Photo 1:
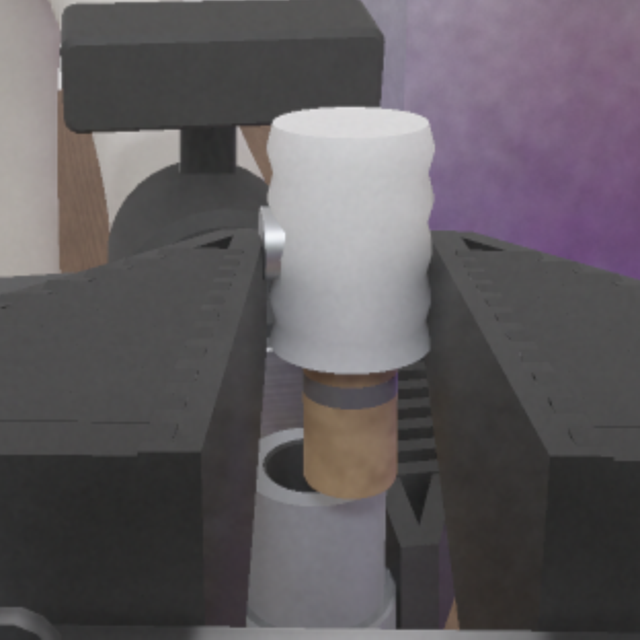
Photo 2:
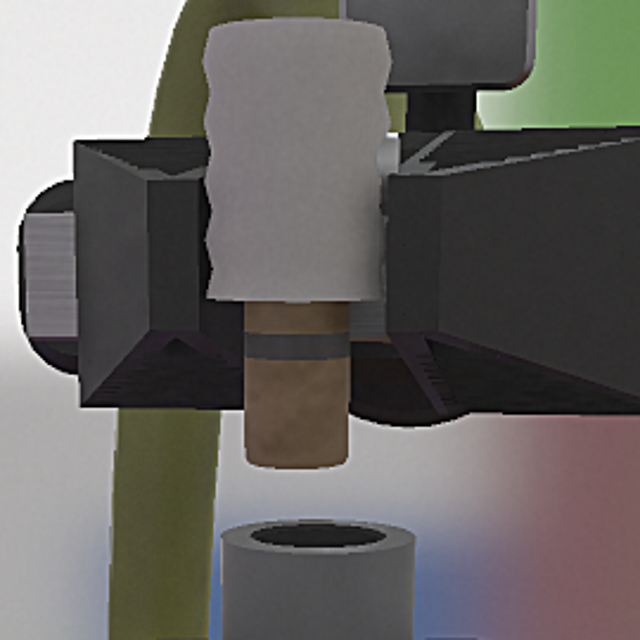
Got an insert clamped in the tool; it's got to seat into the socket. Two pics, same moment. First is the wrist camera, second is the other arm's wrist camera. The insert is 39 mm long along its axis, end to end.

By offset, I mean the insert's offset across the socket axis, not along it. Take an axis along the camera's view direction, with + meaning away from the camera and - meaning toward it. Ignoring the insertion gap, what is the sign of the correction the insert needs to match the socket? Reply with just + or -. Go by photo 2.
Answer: -
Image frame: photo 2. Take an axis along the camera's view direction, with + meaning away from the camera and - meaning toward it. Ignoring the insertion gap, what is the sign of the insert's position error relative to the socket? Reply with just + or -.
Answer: +
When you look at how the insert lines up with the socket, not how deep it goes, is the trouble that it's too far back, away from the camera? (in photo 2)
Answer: Yes
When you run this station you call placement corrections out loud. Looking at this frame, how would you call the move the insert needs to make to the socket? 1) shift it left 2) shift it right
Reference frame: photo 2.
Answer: 2
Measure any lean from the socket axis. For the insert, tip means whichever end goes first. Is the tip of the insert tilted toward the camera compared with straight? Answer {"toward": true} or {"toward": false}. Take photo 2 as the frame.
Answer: {"toward": false}
